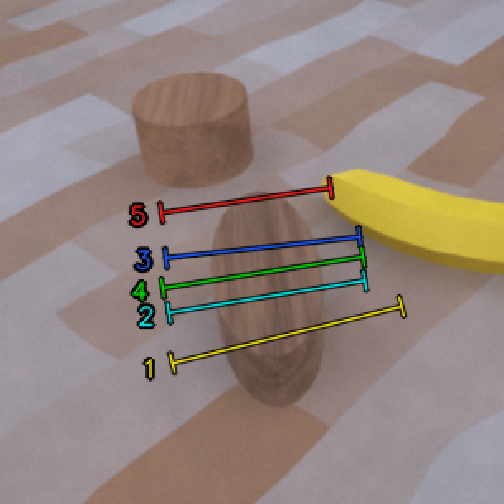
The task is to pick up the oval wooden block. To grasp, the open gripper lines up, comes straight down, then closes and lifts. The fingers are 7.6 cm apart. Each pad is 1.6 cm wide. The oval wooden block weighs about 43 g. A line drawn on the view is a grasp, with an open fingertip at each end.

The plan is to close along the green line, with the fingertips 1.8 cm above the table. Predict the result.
It's held firmly, and lifts cleanly.
